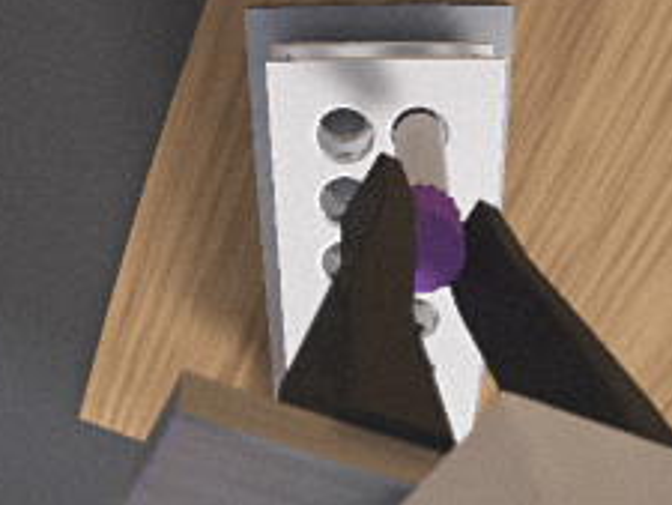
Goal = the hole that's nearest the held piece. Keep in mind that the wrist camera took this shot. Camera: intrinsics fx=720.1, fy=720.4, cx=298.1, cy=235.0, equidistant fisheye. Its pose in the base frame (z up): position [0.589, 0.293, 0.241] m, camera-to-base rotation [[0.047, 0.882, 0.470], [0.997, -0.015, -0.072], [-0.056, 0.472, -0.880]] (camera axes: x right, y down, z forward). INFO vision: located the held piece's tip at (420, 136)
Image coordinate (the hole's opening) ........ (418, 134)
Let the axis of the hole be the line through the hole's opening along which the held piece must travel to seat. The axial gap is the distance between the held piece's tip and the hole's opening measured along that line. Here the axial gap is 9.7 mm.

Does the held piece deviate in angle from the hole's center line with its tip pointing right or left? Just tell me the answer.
right

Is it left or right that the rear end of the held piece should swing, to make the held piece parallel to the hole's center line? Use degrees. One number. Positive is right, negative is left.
4

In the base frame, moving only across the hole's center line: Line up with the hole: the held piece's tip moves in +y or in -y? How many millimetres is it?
0.4 mm +y

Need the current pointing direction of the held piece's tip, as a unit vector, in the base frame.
[0.07, 0.10, -0.99]

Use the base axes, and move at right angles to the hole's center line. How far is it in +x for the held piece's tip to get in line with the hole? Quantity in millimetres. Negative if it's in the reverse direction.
3.0

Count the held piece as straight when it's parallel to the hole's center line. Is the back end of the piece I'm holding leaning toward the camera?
Yes.

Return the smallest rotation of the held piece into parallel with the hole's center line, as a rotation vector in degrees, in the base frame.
[-6, 4, 0]

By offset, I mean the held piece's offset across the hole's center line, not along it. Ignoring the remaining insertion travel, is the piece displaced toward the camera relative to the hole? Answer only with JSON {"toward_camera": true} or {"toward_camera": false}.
{"toward_camera": true}

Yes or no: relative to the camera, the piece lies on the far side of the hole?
No

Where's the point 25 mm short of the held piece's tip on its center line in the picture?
(420, 164)

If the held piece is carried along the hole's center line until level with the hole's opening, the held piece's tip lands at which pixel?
(417, 124)

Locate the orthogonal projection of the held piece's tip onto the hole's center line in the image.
(421, 146)
